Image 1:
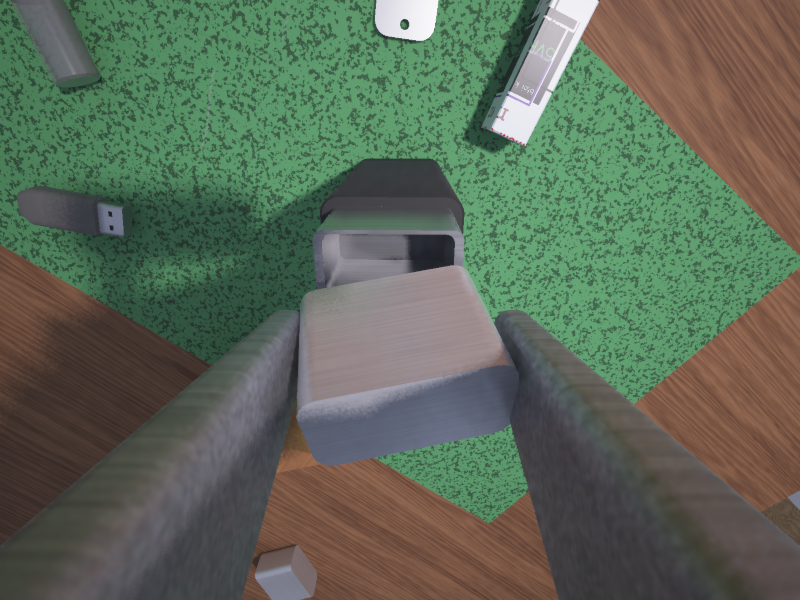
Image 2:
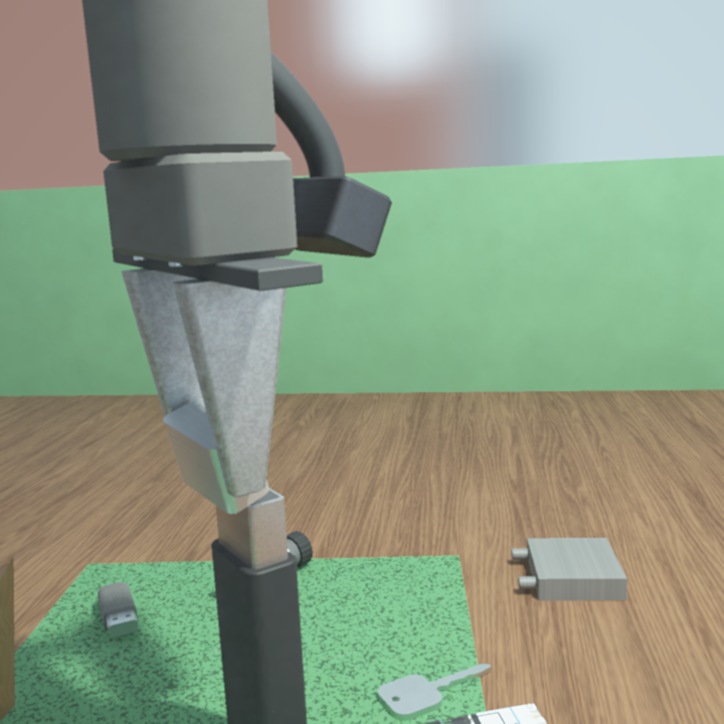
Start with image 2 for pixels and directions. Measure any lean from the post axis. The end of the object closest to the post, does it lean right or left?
It leans right.
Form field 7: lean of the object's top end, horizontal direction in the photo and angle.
Left, 9.3°
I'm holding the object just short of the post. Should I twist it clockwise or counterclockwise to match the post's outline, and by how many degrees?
Clockwise, 7.0 degrees.
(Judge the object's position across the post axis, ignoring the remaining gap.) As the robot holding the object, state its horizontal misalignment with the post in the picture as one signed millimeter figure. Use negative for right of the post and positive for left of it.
+8 mm
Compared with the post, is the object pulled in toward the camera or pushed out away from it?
Pulled in
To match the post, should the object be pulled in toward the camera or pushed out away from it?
Pushed out
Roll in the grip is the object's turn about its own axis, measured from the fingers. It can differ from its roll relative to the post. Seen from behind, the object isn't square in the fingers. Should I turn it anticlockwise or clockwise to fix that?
clockwise
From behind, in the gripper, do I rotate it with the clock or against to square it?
with
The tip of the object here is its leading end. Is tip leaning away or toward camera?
away
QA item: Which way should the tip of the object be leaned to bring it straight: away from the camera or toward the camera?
The tip should be leaned 15.5° toward the camera.
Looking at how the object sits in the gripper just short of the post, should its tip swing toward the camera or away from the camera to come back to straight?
Its tip should swing 15.5° toward the camera.
